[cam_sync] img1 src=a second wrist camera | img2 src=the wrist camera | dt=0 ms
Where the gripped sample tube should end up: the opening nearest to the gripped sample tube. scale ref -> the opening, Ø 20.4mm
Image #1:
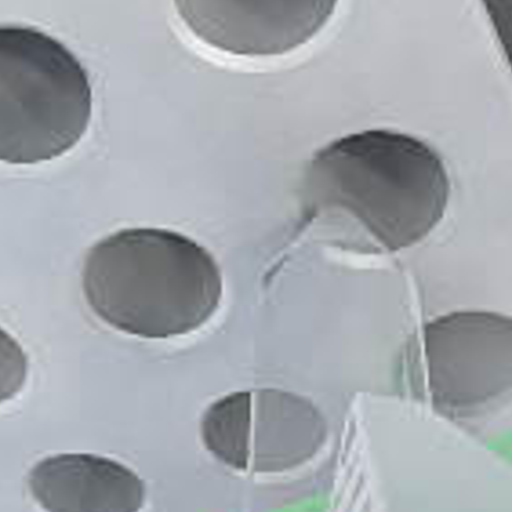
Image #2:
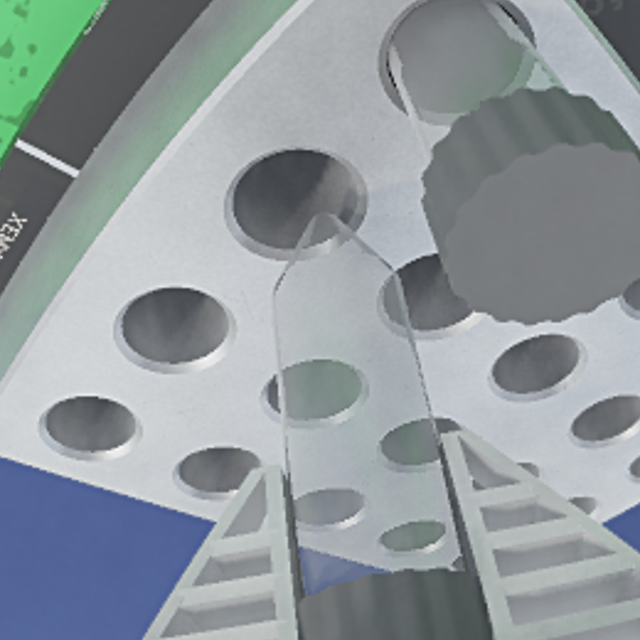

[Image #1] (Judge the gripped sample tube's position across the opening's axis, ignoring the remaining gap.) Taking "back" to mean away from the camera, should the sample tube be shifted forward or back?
forward
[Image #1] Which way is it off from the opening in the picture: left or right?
Left
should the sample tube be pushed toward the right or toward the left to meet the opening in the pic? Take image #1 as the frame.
toward the right
